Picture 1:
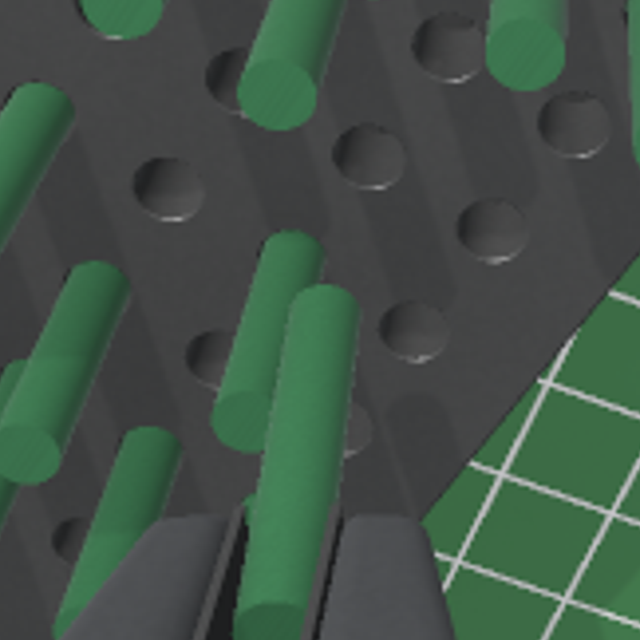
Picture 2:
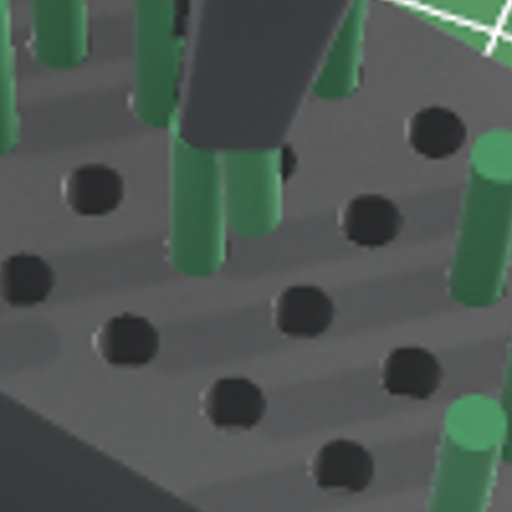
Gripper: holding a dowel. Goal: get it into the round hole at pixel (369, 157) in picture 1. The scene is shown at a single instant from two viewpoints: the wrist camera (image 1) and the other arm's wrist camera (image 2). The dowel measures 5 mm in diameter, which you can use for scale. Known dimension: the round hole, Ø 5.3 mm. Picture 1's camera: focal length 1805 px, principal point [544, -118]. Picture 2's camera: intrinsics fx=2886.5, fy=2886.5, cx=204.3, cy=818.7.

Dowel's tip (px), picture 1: [325, 313]
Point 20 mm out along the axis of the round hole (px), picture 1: [334, 310]
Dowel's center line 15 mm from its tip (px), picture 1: [302, 466]
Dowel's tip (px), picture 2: [252, 211]
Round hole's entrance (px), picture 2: [302, 311]
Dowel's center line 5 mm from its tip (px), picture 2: [250, 180]
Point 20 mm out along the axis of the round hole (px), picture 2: [314, 184]
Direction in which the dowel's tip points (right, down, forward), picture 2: [0.05, 0.32, 0.95]
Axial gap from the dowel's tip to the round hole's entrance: 13.4 mm
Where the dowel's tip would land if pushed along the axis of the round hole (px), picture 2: [247, 294]
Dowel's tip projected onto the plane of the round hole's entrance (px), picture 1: [349, 212]

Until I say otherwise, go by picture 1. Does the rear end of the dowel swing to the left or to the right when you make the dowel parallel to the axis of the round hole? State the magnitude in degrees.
3° left

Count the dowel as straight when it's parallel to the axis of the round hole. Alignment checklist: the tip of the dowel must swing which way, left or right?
right

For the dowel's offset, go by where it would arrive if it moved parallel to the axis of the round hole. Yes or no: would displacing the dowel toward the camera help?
Yes

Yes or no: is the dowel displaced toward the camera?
No

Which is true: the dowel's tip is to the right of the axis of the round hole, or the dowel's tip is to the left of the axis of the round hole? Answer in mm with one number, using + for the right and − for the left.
-0.5

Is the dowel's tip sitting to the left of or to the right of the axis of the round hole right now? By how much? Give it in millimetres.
0.5 mm left

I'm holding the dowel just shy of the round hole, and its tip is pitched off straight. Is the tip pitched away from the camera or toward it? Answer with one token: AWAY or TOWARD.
TOWARD

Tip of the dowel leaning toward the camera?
Yes
